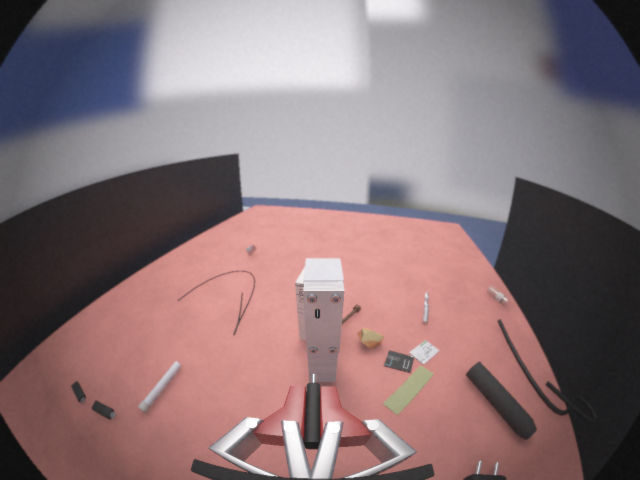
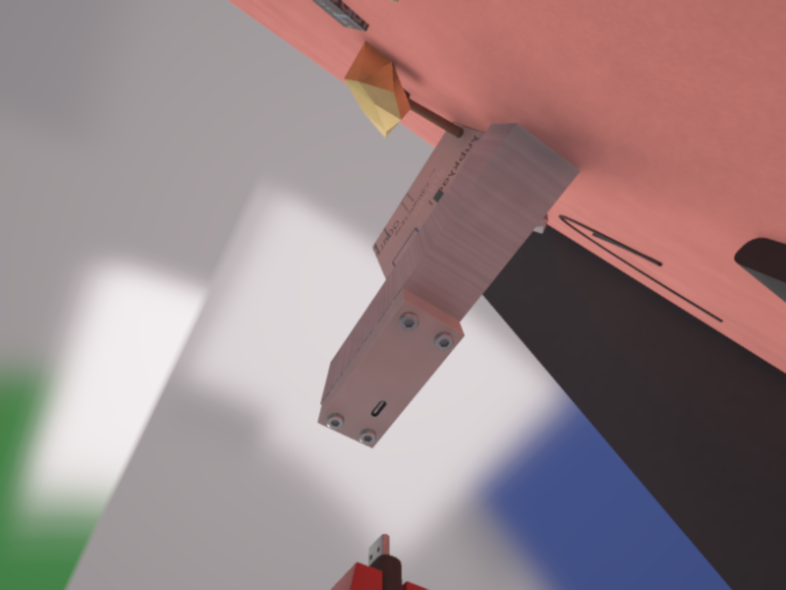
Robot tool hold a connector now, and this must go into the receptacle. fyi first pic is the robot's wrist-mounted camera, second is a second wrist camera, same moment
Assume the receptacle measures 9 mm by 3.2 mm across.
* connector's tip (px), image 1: (313, 377)
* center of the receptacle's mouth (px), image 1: (317, 313)
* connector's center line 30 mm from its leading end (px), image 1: (312, 430)
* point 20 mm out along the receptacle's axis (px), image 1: (317, 335)
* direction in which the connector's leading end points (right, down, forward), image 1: [0.00, -0.40, 0.92]
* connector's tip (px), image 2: (379, 541)
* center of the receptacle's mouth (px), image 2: (378, 408)
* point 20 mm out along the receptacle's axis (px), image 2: (377, 448)
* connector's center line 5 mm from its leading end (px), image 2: (378, 561)
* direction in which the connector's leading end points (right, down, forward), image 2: [0.00, -0.40, 0.92]
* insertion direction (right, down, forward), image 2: [0.00, -0.40, 0.92]
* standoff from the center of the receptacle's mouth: 50.9 mm
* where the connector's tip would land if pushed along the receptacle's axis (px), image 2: (381, 410)
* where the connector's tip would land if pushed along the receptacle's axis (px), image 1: (315, 313)

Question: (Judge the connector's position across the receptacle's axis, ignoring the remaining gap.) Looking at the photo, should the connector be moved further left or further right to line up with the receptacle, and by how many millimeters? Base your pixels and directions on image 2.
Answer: Further left, 1.2 mm

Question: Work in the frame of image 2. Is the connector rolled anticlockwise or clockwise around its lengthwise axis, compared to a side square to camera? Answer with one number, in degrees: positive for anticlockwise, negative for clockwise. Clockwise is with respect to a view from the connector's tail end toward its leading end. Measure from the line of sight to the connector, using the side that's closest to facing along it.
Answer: -31
